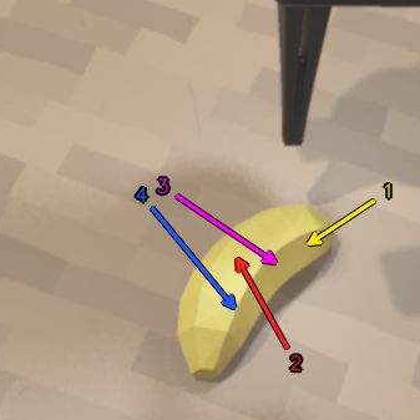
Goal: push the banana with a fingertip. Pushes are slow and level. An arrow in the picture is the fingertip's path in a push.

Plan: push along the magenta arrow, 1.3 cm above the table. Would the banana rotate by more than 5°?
Yes
